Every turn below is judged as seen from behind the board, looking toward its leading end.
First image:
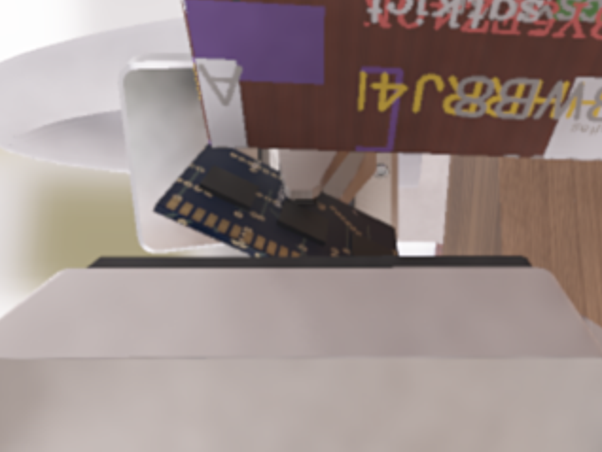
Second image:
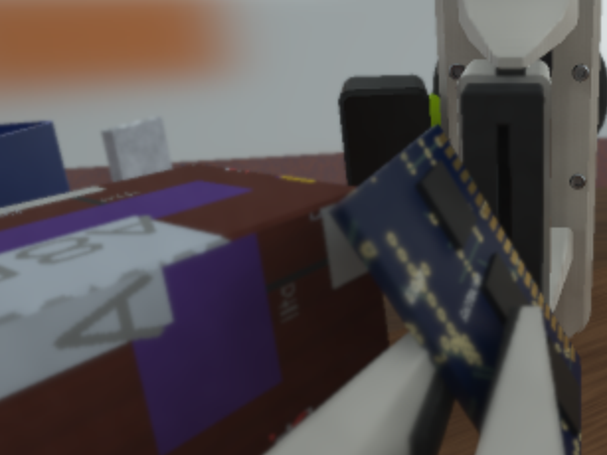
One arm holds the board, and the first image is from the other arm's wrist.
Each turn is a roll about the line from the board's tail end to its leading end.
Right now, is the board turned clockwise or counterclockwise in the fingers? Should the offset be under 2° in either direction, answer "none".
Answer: counterclockwise
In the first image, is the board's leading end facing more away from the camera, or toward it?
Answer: toward
